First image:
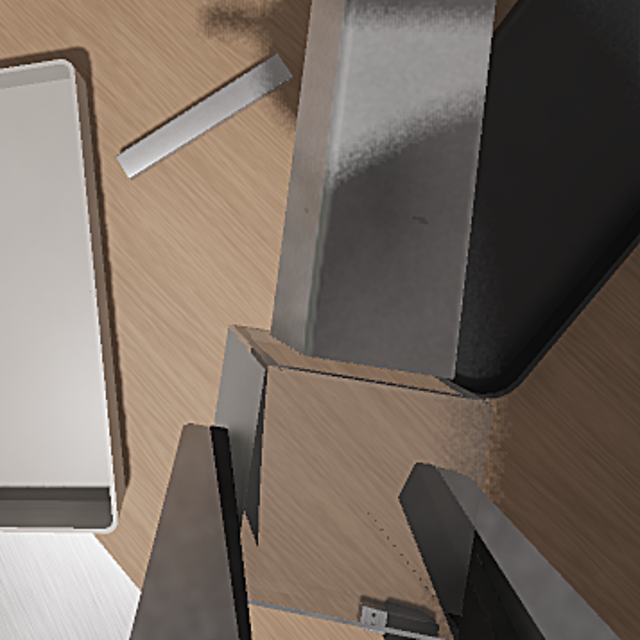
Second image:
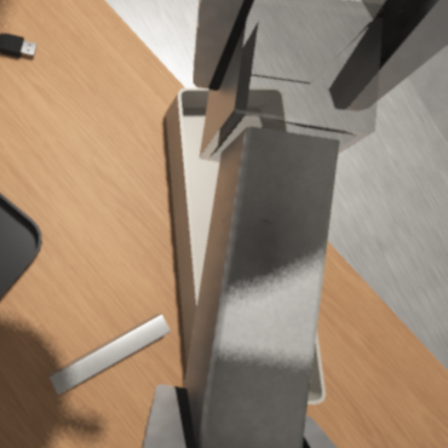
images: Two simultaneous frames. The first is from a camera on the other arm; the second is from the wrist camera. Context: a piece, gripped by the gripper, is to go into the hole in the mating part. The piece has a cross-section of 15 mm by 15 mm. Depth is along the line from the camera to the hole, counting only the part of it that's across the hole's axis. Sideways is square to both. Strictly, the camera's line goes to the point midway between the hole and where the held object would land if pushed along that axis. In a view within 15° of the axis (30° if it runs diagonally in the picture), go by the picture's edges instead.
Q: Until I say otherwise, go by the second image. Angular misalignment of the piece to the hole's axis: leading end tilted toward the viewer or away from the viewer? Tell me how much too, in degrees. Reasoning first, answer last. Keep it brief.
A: If it were straight, the piece would be seen about 65° from end-on
It's seen about 69° from end-on
Its rear end leans 69 - 65 = 4° away from the viewer, so its leading end points toward the viewer
So: Toward, 4°

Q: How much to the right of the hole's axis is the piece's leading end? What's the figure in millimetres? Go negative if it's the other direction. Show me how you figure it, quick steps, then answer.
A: Leading end at [274, 148], hole at [272, 148]
Gap along the axis ≈ 0.9 mm
Pushed straight in, it lands at [274, 143]
Its miss has a component of 1.3 px to the right
Scale that way ≈ 6.09 px/mm
Offset = 1.3 / 6.09 = 0.2 mm
So: 0.2

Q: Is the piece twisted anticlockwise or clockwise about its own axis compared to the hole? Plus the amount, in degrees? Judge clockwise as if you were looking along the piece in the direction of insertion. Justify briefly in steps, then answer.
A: Across its leading end, its midline runs from [232, 141] to [317, 154]
Matched to the hole, that would run from [232, 141] to [317, 154]
So it's rolled about 0°
So: 0°

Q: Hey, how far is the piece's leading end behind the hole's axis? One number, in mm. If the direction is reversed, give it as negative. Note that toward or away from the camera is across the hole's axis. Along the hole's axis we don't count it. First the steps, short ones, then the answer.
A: The second image: leading end at [274, 148], hole at [272, 148]
The first image: leading end at [351, 354], hole at [338, 356]
Let g be the gap along the axis, d the offset away from the second image's camera, and s the offset to the right in the second image
s ≈ 0.2 mm
In the second image it looks -0.1 mm out along the axis: 0.91 g + 0.42 d = -0.1
In the first image it looks 1.3 mm across the axis (right is positive): -0.66 d - 0.75 s = 1.3
Solving: g = 0.9 mm, d = -2.2 mm
So: -2.2
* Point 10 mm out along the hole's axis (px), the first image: [351, 272]
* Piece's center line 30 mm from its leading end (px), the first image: [382, 95]
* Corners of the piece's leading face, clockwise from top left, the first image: [268, 334], [390, 353], [458, 380], [303, 355]
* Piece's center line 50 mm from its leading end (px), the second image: [233, 432]
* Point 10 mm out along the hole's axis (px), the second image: [266, 199]
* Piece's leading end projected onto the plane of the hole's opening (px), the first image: [350, 362]
